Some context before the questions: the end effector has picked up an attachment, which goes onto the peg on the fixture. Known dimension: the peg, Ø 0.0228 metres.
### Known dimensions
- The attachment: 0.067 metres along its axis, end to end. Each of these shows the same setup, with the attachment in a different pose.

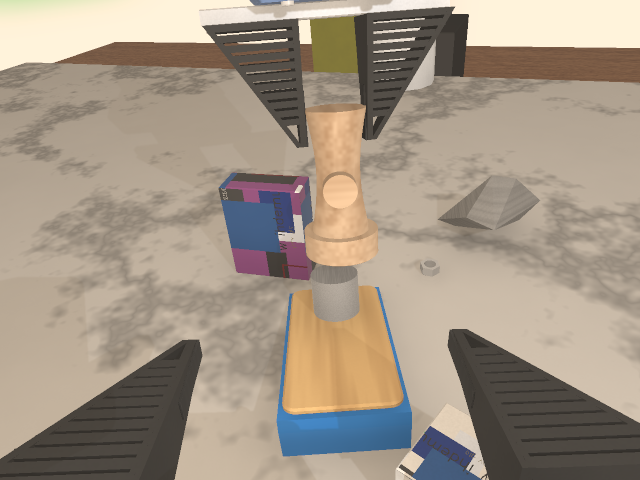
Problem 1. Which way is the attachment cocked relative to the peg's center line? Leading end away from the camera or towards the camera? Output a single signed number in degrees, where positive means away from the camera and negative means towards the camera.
0.8
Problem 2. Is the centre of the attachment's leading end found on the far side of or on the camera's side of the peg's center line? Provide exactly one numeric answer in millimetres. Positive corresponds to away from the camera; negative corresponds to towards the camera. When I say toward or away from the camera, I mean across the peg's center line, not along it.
2
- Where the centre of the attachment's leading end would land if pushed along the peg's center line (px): (343, 271)
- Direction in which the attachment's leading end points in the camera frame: [0.06, 0.92, 0.39]

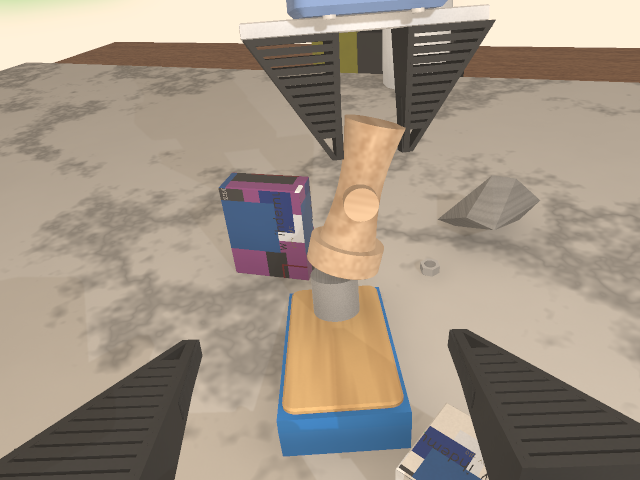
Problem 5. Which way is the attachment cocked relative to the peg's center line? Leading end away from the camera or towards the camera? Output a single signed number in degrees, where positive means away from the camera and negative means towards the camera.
0.1
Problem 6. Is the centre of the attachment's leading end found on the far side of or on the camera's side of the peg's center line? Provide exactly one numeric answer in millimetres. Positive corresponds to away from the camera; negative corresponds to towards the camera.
-3
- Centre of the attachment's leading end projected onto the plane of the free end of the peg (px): (343, 275)
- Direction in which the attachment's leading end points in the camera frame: [-0.19, 0.91, 0.37]

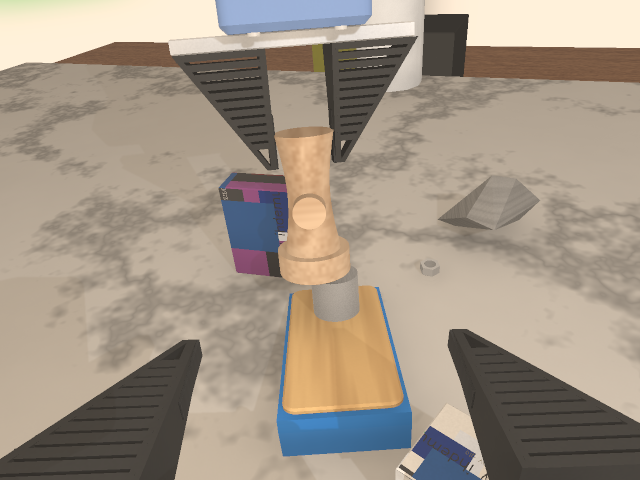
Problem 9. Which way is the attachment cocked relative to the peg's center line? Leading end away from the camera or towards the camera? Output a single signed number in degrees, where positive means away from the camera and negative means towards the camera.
0.4
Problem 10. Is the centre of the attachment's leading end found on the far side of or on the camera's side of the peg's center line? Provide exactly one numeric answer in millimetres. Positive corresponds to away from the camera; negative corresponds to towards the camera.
4
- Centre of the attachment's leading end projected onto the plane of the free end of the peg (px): (315, 271)
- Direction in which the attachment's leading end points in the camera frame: [0.08, 0.92, 0.38]

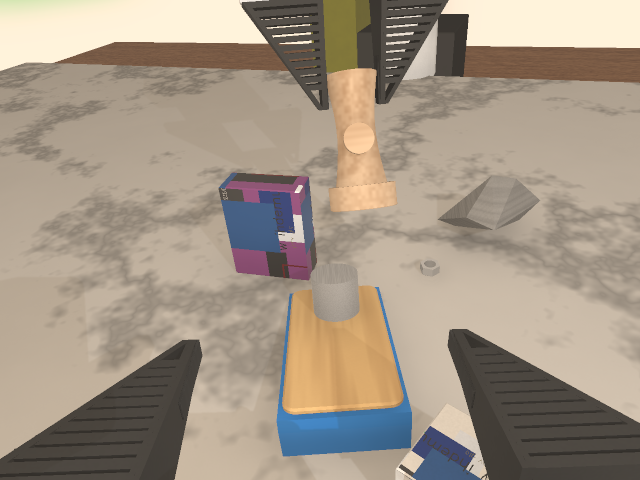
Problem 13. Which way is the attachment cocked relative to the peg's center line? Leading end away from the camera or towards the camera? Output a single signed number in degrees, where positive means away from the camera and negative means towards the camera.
-14.8
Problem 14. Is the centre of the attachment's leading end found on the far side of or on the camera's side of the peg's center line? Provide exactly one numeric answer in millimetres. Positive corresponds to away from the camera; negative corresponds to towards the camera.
28
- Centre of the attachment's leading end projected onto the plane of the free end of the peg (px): (365, 248)
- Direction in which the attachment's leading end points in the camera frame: [0.11, 0.99, 0.12]

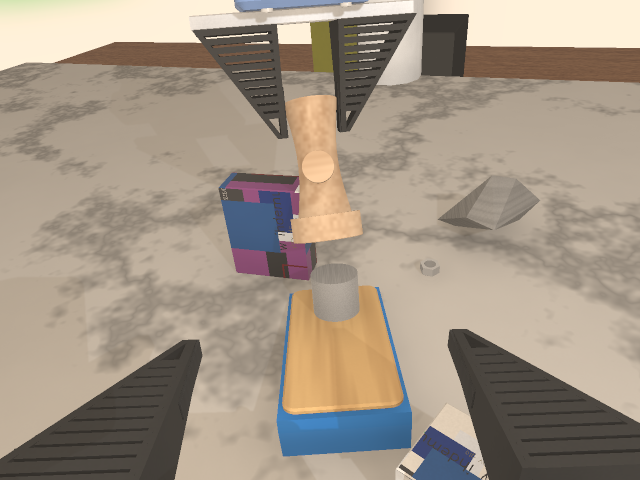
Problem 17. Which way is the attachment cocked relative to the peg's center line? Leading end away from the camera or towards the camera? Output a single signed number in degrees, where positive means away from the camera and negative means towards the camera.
-18.5
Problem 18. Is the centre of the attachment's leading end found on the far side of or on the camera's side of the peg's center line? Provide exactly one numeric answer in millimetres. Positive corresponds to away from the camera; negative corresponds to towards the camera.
10
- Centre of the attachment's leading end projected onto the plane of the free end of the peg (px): (330, 264)
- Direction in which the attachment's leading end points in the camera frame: [0.14, 0.99, 0.06]

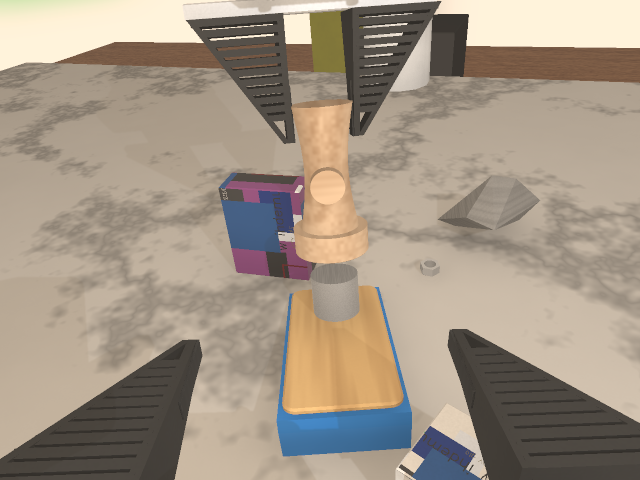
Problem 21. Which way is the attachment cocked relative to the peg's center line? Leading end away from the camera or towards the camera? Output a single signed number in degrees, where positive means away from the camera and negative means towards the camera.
0.0
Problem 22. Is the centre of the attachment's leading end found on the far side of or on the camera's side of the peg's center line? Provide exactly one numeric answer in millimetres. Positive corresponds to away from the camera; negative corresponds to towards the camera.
0
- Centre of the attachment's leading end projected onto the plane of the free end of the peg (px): (333, 273)
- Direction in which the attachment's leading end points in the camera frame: [0.08, 0.92, 0.37]

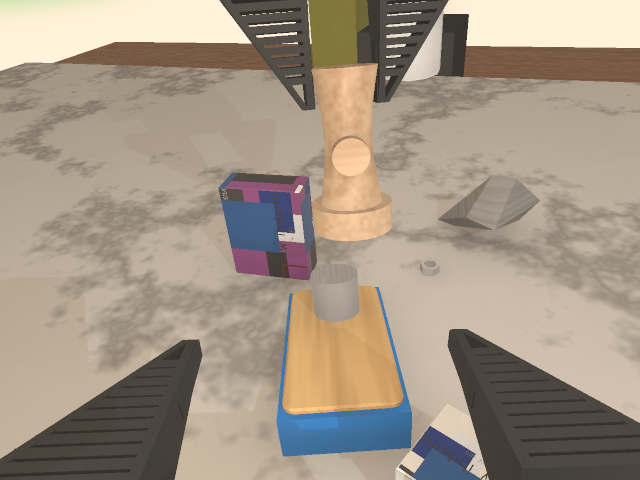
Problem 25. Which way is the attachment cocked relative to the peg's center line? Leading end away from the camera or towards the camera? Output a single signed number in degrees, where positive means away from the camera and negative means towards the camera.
0.0
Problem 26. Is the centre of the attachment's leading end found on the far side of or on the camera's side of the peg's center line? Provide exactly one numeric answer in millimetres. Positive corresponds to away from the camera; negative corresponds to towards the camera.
-11
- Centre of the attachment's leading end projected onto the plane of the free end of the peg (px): (356, 282)
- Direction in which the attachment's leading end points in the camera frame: [0.08, 0.92, 0.37]
